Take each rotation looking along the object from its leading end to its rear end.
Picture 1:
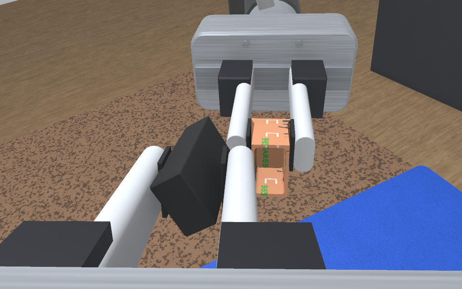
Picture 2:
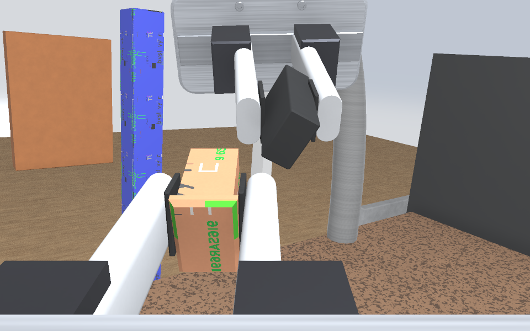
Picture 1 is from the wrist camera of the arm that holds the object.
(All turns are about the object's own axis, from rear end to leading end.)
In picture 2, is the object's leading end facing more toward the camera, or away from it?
Toward

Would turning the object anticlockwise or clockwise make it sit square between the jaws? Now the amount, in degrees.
Anticlockwise, 29.9°
